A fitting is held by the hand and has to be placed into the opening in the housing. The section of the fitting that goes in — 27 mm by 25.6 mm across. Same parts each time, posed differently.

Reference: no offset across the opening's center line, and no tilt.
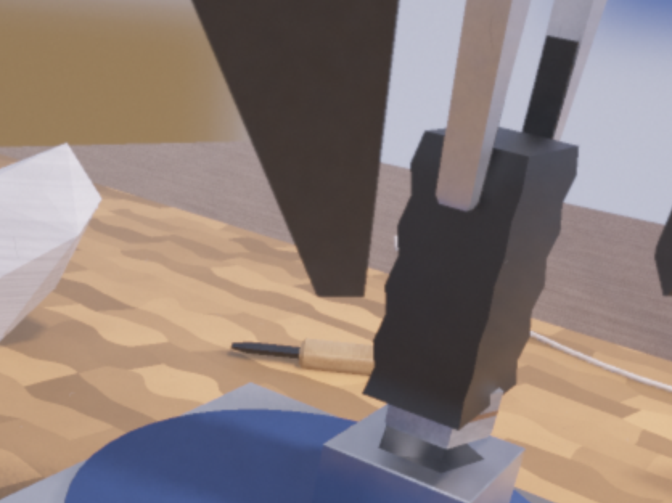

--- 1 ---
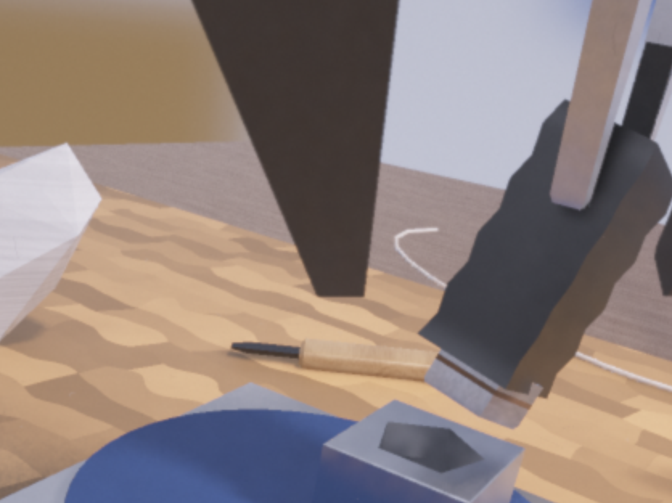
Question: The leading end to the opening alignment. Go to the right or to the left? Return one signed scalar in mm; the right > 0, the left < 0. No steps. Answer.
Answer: -6.0
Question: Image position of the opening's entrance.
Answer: (428, 445)
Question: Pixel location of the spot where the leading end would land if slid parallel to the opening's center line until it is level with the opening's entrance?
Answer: (453, 446)

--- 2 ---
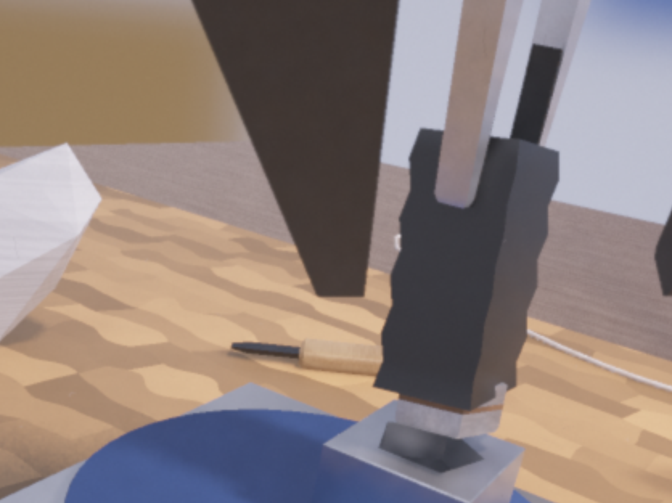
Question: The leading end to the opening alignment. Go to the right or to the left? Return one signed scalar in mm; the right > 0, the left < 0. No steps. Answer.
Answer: -1.8
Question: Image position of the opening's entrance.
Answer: (428, 445)
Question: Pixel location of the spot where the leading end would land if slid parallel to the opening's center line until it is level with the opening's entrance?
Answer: (437, 437)

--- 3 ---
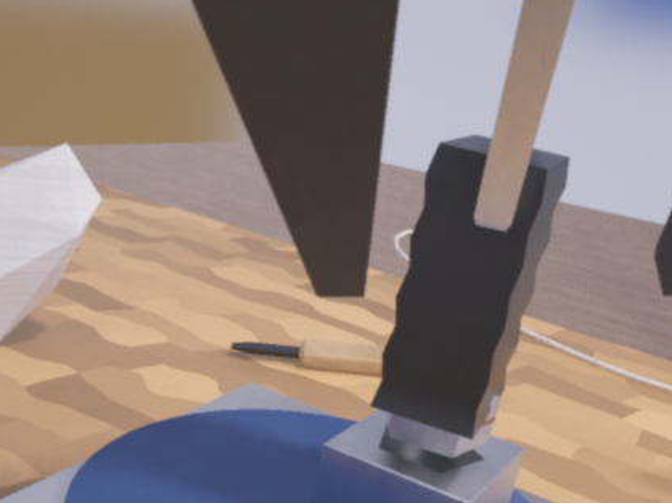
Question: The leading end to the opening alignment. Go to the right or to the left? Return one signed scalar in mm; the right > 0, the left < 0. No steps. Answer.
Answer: 0.0
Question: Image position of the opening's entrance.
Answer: (428, 445)
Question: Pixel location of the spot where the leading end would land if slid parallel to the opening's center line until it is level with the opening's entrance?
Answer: (428, 445)

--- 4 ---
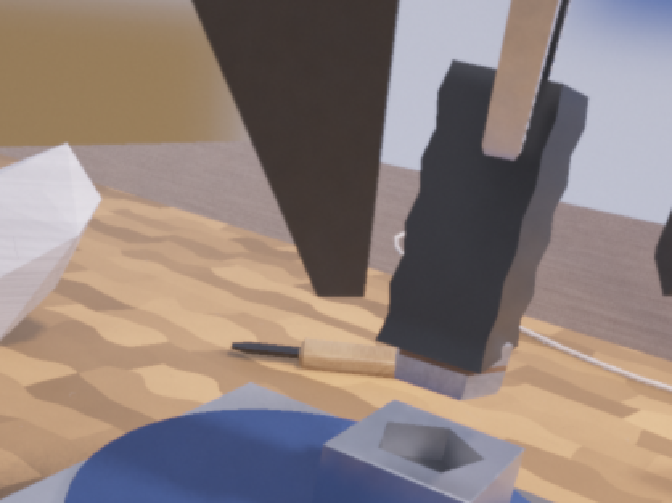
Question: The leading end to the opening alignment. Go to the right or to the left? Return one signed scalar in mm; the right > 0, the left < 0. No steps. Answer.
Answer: +1.0
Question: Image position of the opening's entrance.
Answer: (428, 445)
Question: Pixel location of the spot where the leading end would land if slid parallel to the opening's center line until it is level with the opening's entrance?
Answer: (423, 448)

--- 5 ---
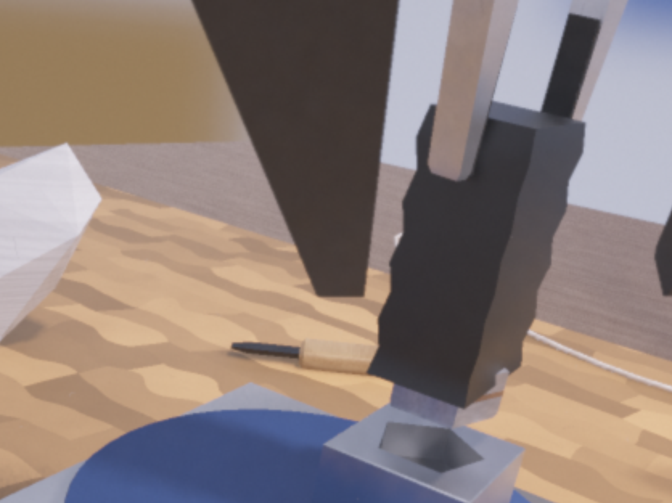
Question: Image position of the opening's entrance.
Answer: (428, 445)
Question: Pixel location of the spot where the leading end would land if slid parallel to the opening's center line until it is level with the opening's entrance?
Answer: (428, 445)

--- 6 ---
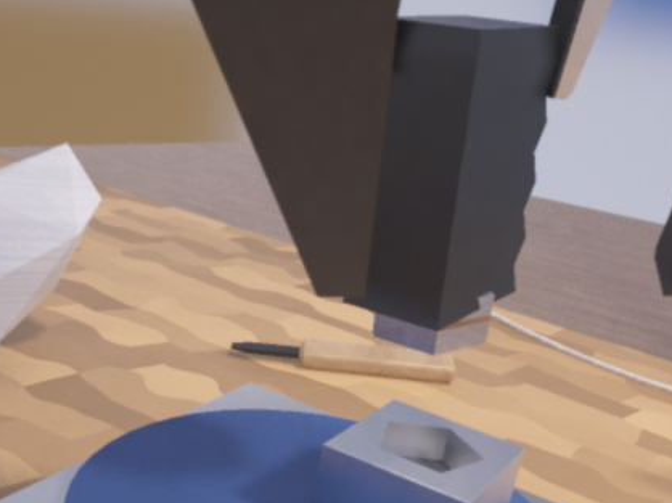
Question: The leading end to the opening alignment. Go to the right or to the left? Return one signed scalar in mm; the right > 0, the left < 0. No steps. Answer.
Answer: +6.8
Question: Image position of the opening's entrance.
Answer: (428, 445)
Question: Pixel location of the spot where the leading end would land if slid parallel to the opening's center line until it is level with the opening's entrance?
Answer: (402, 436)

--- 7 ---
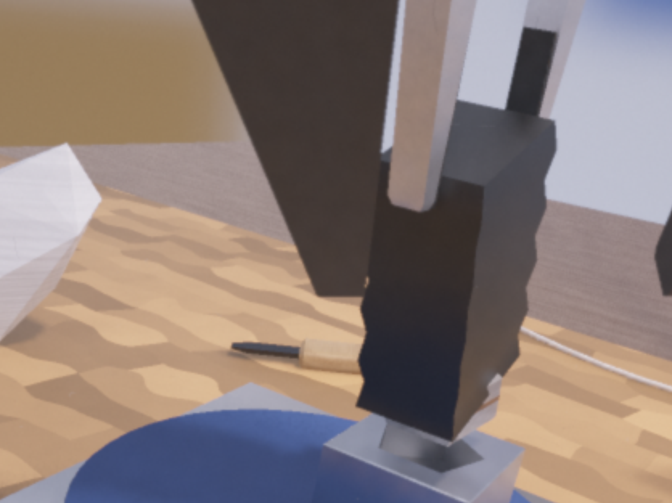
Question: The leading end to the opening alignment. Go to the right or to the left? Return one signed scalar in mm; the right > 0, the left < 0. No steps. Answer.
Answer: 0.0
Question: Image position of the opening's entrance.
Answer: (428, 445)
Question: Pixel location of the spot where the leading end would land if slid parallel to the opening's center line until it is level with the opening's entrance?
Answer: (428, 445)
